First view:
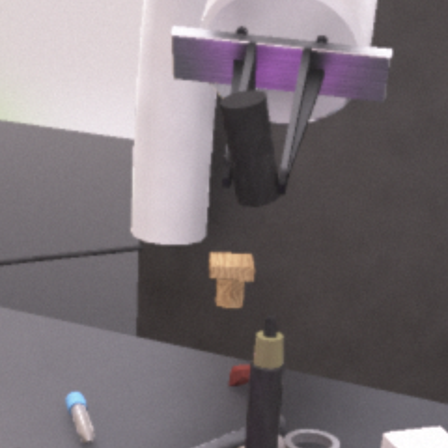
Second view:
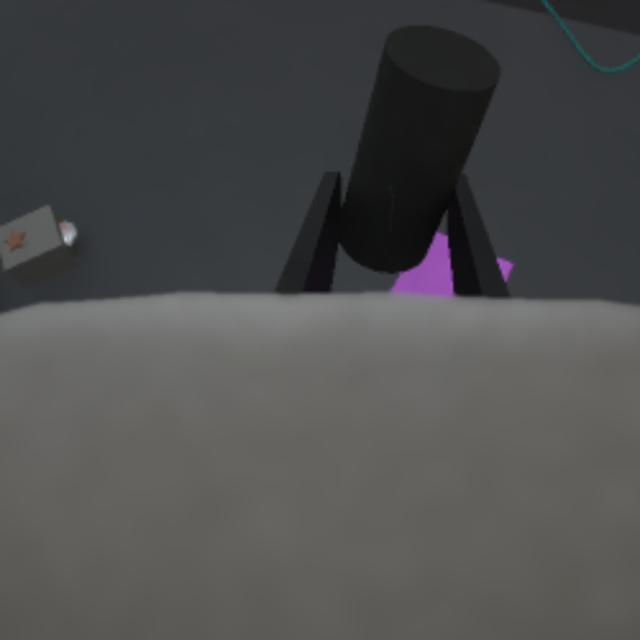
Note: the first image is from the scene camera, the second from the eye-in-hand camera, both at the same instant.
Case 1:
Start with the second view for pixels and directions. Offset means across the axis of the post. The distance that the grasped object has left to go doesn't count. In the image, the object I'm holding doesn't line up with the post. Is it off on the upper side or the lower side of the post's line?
upper

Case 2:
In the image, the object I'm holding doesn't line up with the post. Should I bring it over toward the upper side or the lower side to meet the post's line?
lower

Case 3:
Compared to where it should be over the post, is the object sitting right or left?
right

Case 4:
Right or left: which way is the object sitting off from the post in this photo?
right

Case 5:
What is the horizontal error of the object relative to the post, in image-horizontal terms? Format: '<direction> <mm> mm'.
right 7.3 mm

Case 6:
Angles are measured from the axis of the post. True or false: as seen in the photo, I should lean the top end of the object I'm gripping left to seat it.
True

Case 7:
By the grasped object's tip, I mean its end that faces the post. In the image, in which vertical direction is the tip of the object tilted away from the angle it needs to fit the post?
Down

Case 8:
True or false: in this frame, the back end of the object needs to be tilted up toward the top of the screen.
False
